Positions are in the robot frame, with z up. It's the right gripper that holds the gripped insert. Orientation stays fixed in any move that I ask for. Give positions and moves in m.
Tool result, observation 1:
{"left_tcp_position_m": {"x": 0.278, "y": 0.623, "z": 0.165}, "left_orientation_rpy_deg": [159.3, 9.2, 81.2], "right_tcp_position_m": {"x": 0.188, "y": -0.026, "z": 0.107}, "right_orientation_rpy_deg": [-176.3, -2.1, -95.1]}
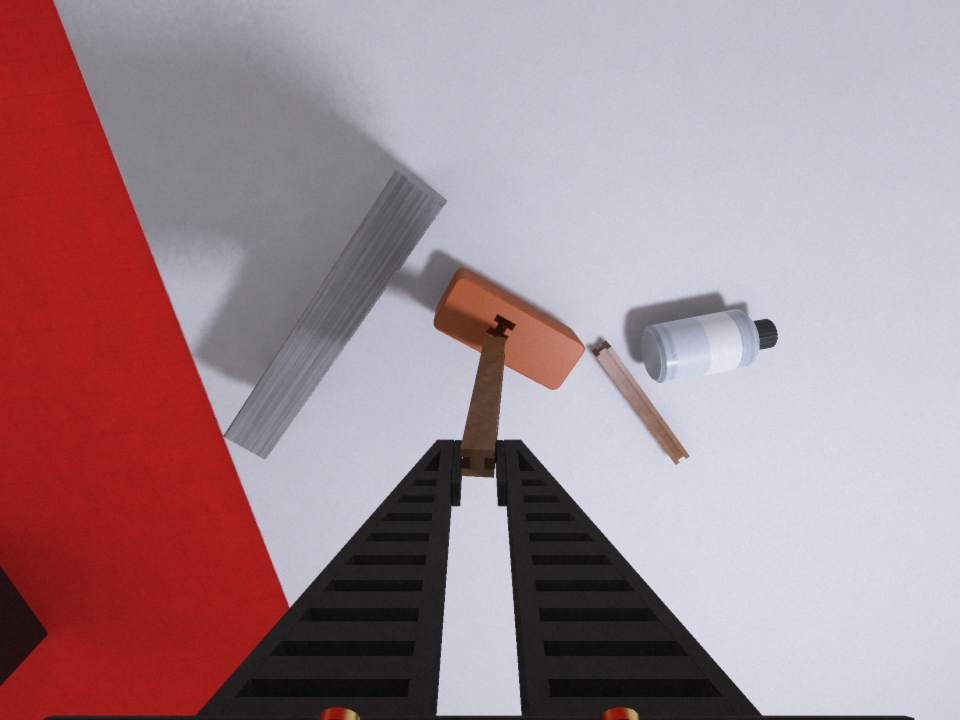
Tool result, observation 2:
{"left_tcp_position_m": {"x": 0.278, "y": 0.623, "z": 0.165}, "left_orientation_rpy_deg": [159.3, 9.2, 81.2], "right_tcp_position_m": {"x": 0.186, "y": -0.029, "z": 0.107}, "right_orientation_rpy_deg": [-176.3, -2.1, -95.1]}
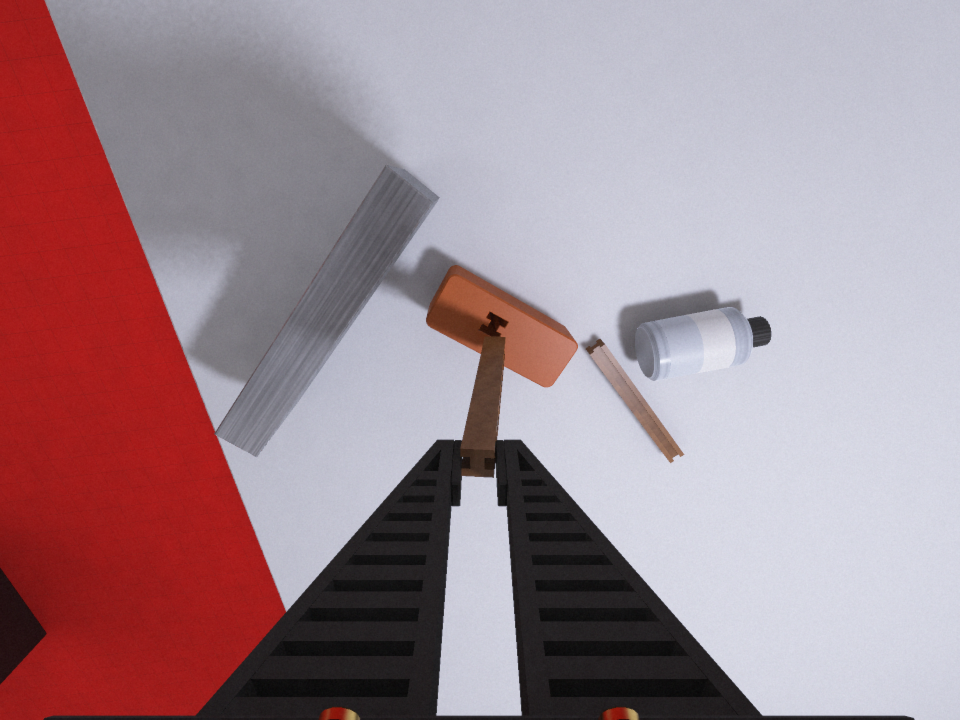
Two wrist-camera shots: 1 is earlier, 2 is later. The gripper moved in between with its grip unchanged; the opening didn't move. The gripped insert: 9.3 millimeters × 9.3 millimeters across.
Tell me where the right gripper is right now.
{"x": 0.186, "y": -0.029, "z": 0.107}

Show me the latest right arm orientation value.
[-176.3, -2.1, -95.1]
